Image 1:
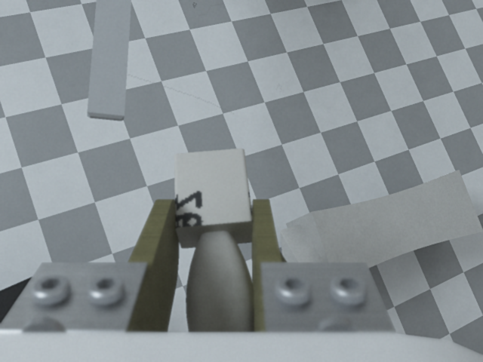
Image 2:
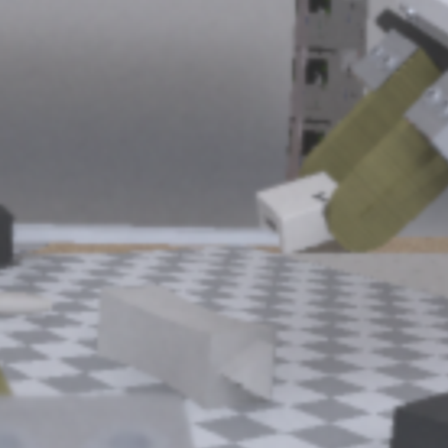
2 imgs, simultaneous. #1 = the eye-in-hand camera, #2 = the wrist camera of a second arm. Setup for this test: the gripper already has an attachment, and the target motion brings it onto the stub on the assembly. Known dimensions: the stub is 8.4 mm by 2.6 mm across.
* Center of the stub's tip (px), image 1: (105, 118)
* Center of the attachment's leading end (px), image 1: (210, 163)
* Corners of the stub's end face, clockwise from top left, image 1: (89, 115), (121, 119), (120, 121), (89, 118)
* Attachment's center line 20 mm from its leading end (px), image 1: (215, 236)
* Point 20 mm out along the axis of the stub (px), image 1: (99, 201)
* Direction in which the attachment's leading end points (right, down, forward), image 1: [-0.09, -0.84, 0.53]
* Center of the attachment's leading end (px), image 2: (270, 223)
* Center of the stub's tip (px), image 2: (273, 237)
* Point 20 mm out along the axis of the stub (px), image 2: (350, 238)
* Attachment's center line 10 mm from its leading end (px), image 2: (305, 212)
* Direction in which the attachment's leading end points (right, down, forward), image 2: [-0.96, 0.28, -0.07]
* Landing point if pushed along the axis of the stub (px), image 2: (238, 222)
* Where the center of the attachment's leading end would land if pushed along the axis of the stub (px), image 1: (210, 129)

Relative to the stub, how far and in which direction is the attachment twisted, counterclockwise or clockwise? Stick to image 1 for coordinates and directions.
It's twisted 17° counterclockwise.

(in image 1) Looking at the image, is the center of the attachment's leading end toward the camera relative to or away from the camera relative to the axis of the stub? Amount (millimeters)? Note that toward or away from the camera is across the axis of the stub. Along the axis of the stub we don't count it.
Away, 3.4 mm

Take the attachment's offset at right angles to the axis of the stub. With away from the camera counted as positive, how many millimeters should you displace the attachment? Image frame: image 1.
-3.4 mm

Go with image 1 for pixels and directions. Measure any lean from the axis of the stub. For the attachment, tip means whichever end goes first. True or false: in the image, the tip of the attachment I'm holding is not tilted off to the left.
False

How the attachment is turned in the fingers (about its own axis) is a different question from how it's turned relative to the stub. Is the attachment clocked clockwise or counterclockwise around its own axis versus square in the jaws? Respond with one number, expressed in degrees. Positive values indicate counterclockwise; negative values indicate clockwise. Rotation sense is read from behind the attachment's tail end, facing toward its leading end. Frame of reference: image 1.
1

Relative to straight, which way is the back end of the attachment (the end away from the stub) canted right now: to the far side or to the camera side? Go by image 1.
Camera side
